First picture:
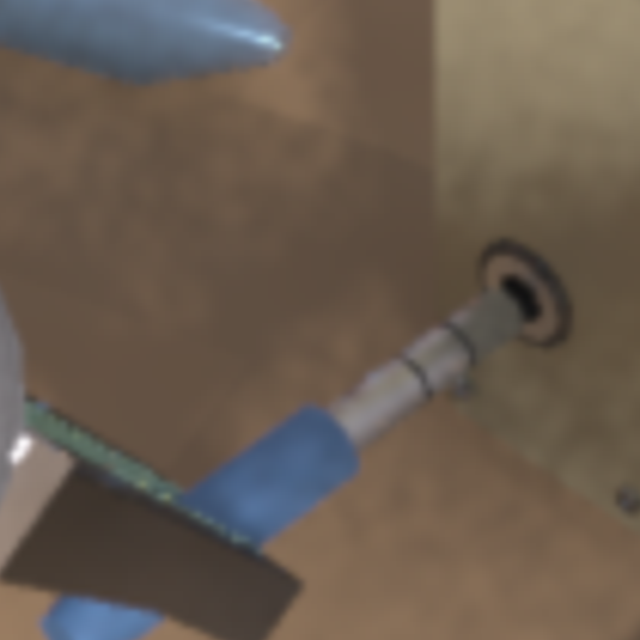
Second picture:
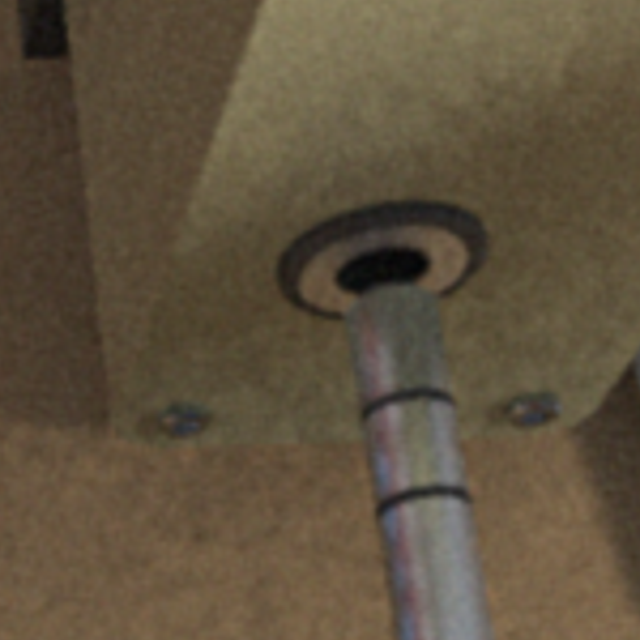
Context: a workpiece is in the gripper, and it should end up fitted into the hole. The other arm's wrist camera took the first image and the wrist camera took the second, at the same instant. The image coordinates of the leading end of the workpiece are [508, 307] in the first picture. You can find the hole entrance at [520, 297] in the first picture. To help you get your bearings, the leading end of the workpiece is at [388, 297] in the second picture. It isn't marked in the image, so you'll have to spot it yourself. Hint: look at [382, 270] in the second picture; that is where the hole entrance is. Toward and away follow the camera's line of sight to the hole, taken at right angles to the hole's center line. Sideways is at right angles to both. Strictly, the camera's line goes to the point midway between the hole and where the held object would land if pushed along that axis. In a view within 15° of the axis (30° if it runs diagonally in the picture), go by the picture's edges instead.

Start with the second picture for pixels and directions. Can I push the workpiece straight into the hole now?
Yes. It's lined up and straight, so slide it straight in.
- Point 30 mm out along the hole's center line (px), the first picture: [341, 430]
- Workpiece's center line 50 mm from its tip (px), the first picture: [198, 538]
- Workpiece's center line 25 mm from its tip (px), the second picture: [440, 617]
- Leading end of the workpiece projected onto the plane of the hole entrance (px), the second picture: [384, 269]
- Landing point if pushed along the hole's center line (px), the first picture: [521, 297]
